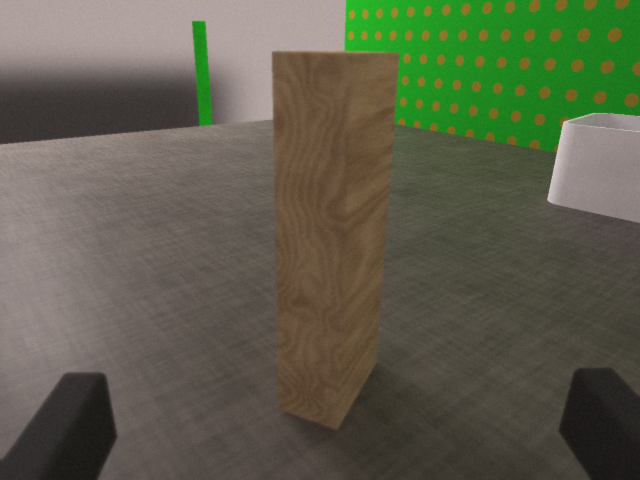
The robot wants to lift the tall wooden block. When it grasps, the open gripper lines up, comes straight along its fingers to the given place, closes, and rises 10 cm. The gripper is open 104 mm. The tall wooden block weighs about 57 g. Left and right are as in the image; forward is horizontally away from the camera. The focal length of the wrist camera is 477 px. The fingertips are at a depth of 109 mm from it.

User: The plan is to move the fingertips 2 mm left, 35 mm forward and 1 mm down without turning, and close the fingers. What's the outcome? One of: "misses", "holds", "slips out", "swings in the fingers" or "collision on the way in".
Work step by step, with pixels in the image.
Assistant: Open fingertips: (155, 324) and (504, 323)
Their height above the table: 38 mm
Way in: clear.
The fingers overlap it by 3 mm from their tips.
They meet a corner or a slope.
That's too steep for friction to hold.
Answer: slips out

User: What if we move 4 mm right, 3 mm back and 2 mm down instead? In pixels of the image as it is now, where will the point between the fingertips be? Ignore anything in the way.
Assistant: (361, 418)

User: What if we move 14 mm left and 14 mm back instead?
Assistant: (278, 451)

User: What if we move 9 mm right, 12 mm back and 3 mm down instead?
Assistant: (386, 453)

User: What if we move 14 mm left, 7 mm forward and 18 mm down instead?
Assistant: (283, 442)
